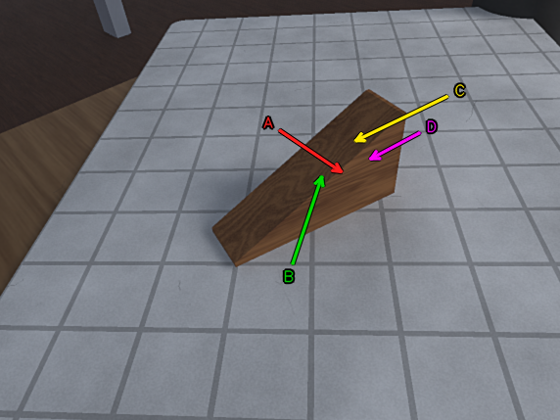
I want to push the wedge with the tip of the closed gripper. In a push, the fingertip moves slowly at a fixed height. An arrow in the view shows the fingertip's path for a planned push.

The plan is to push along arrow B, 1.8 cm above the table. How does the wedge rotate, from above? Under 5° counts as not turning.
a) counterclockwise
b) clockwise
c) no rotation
b
